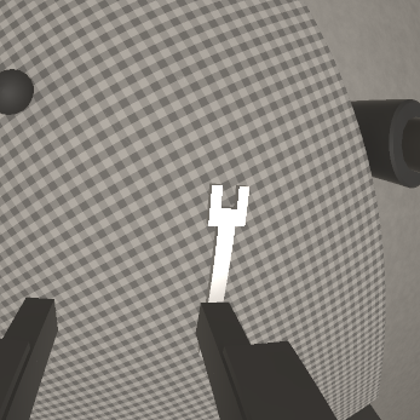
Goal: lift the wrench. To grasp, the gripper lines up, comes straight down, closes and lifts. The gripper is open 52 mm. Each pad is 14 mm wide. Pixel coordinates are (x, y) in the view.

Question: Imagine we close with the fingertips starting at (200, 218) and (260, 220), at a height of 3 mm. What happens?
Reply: It's held firmly, and lifts cleanly.
